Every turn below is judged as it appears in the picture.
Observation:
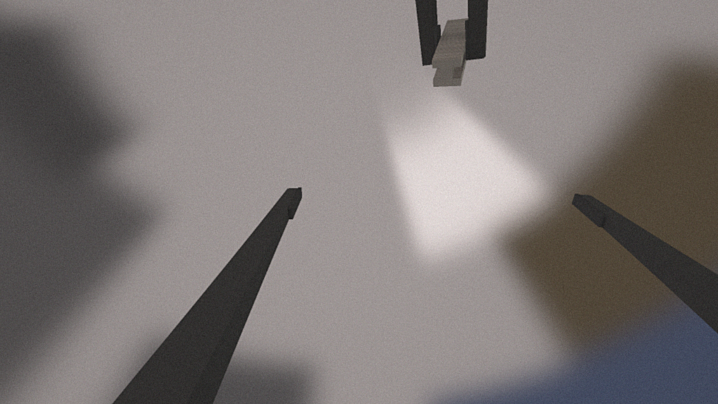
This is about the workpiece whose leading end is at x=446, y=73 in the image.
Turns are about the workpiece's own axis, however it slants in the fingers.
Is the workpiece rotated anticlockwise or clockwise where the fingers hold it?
clockwise

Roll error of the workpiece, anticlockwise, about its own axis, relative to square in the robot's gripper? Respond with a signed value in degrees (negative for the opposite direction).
-5
